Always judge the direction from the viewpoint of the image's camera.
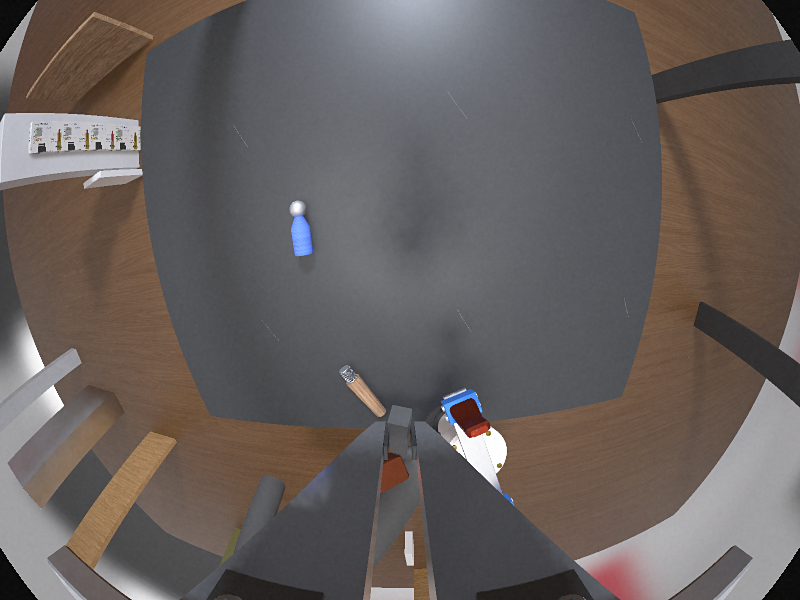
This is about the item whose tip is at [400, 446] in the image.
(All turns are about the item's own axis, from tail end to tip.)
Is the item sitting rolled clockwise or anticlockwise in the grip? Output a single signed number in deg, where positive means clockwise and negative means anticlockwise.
14

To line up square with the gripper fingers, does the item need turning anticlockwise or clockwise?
Anticlockwise
